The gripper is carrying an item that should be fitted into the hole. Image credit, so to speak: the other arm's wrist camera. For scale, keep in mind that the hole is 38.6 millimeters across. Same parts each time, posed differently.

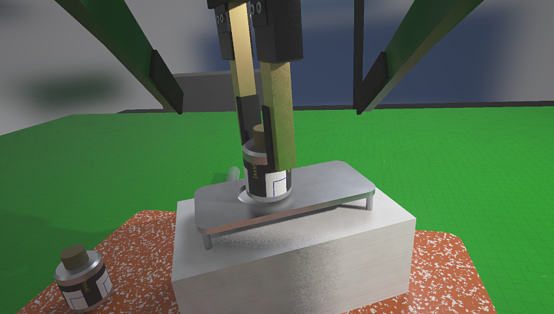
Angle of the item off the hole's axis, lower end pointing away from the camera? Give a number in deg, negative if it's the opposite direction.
+4
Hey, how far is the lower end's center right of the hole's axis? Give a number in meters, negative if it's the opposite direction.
+0.005
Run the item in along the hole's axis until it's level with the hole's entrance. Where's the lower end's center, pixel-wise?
[269, 192]

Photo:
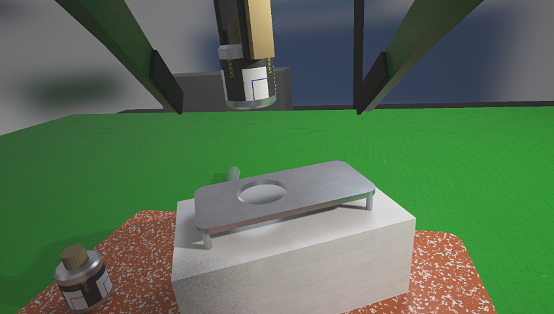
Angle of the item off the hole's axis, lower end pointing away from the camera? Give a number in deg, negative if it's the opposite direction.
0
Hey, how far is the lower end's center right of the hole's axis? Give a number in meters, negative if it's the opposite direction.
0.000
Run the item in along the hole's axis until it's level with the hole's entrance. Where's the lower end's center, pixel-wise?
[262, 191]

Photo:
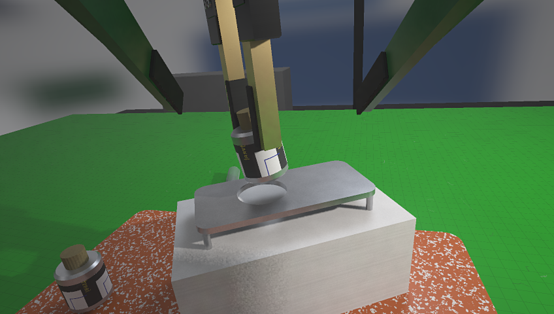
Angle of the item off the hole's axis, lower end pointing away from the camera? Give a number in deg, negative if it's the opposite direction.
-2
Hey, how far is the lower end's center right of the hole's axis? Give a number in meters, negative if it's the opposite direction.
+0.005
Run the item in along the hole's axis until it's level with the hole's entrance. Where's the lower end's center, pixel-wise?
[268, 189]

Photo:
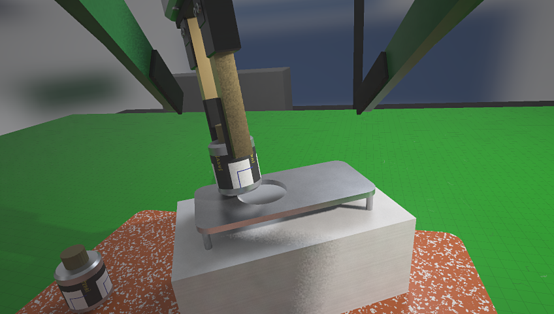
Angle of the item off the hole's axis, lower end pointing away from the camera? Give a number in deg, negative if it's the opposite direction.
-9
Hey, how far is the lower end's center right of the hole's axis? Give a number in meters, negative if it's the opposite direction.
-0.016
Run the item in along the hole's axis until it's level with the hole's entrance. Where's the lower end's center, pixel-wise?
[241, 191]

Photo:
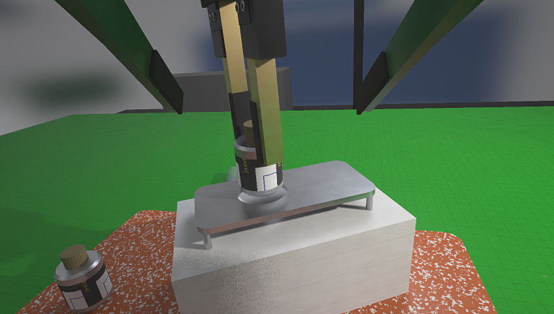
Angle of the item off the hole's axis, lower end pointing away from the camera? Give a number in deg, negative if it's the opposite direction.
+4
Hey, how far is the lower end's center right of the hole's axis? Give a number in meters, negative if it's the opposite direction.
0.000
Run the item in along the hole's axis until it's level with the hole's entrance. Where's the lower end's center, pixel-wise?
[261, 189]

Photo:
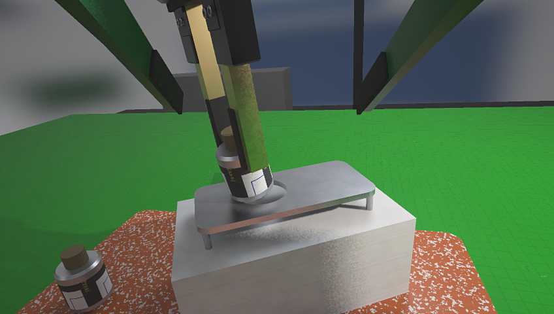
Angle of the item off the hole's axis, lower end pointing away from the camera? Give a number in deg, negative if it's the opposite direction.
+8
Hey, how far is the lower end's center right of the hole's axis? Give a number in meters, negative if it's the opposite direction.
-0.007
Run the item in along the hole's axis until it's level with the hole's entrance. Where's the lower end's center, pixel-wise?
[252, 192]

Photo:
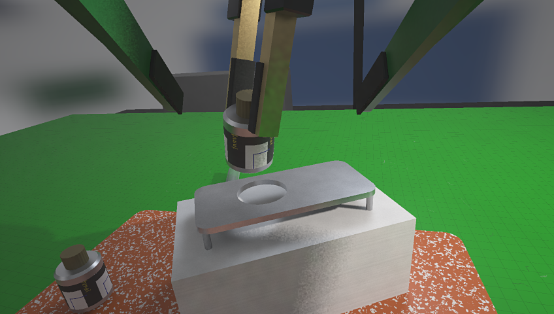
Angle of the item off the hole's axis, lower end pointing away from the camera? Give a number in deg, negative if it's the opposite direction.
+16
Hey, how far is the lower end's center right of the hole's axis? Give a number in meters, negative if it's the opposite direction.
-0.006
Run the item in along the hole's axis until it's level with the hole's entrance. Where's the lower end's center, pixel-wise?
[253, 193]

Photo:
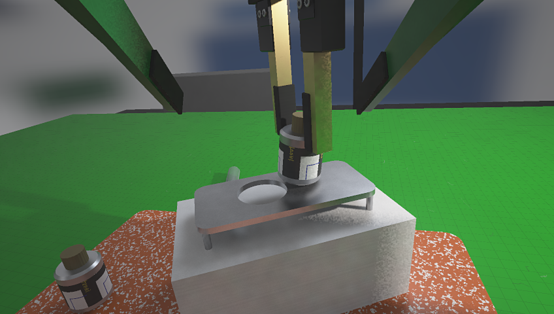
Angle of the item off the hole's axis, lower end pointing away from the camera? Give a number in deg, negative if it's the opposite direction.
+2
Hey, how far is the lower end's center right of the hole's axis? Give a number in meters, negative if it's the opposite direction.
+0.030
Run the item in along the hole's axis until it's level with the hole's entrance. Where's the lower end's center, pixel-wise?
[299, 180]
